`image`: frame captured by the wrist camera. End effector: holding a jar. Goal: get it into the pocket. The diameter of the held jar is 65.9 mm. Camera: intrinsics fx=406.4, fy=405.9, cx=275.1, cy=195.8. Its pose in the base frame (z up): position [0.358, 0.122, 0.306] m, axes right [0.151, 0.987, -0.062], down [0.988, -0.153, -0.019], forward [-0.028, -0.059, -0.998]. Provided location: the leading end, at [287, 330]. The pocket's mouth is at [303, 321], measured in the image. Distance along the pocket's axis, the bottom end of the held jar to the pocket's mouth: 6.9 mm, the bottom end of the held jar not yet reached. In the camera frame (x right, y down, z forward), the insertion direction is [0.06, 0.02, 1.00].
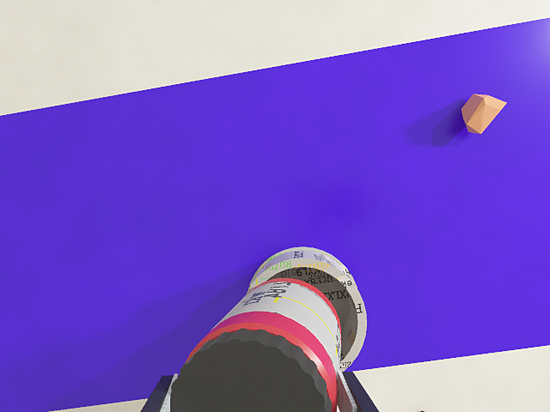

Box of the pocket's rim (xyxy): [249, 267, 357, 375]
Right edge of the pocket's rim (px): [357, 324]
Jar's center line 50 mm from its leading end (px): [271, 365]
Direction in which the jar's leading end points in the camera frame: [0.18, -0.02, 0.98]
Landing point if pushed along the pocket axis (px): [287, 327]
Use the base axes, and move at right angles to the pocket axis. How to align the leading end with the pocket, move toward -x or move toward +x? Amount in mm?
-x, 2.4 mm
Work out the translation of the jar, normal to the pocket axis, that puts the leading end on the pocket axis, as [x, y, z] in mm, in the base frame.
[-2.4, 10.3, 0.0]
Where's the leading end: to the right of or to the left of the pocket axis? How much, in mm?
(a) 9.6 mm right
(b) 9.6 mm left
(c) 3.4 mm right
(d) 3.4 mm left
b
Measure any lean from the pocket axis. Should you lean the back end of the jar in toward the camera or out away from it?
toward
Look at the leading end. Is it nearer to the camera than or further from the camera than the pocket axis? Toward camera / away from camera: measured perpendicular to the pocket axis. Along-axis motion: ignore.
Further
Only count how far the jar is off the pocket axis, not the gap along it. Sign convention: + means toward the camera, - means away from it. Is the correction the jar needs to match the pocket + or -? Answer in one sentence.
The correction is +.
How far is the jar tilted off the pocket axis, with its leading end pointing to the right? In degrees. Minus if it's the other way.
7
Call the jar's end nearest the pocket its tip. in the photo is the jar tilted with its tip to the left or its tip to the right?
right
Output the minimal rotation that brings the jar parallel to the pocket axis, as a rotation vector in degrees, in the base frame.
[-7, -1, 0]
